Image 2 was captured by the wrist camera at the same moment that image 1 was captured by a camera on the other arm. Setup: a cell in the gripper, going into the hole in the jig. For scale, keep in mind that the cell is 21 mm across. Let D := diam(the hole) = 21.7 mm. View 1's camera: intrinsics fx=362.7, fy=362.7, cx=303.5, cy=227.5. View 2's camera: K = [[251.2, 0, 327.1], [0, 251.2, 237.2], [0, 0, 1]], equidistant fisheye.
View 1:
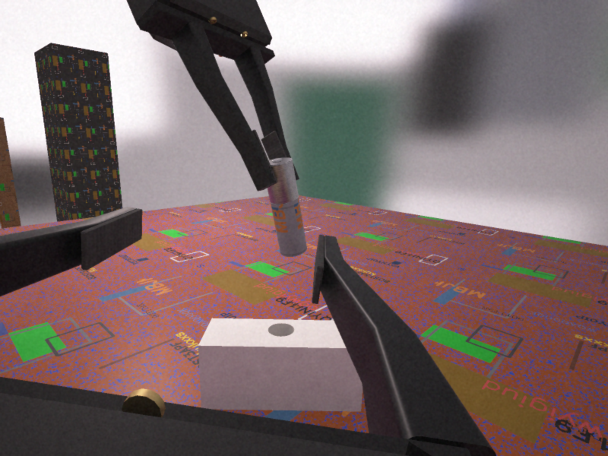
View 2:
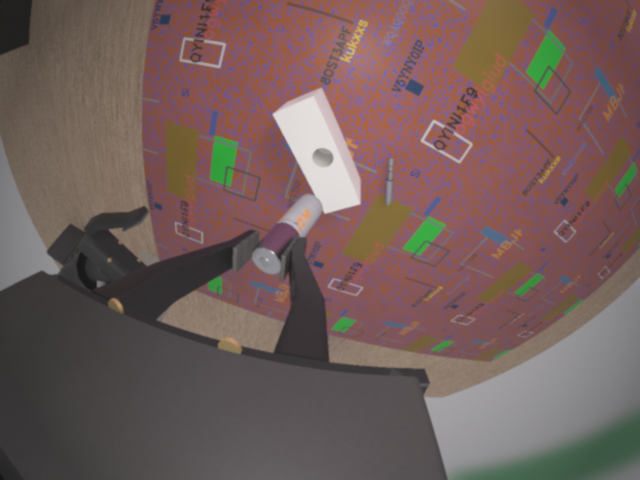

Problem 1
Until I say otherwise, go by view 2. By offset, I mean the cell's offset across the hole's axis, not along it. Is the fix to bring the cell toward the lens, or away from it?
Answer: Toward the lens, 10.2 mm.
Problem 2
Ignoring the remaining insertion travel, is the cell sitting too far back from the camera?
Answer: Yes.
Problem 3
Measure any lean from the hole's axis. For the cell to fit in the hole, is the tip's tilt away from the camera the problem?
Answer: Yes
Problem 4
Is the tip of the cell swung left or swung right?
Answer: It's swung right.
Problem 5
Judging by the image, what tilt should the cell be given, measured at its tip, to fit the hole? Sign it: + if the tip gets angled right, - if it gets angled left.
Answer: -14°
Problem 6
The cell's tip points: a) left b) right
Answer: b
